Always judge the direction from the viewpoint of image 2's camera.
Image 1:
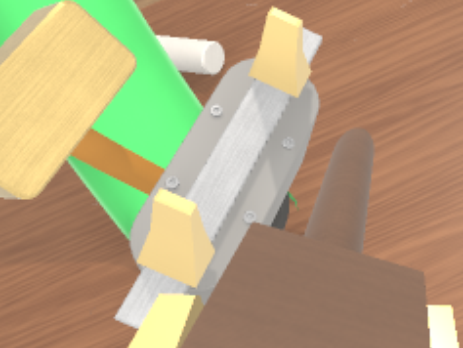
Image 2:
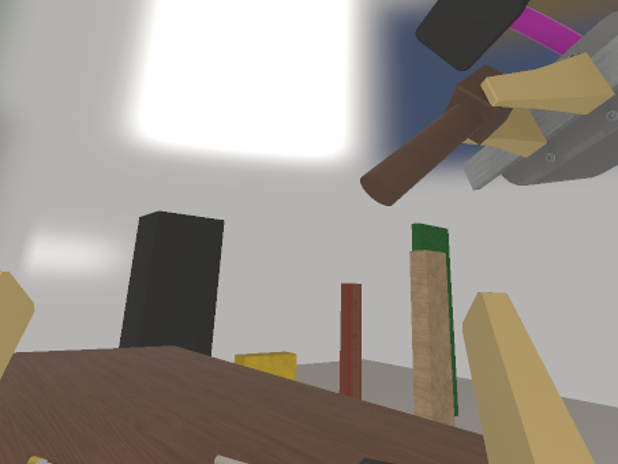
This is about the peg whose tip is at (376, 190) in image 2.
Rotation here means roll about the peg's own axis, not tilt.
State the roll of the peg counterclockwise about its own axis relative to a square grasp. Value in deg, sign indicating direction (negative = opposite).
16
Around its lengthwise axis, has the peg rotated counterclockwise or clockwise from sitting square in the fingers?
counterclockwise
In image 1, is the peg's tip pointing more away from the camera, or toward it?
away
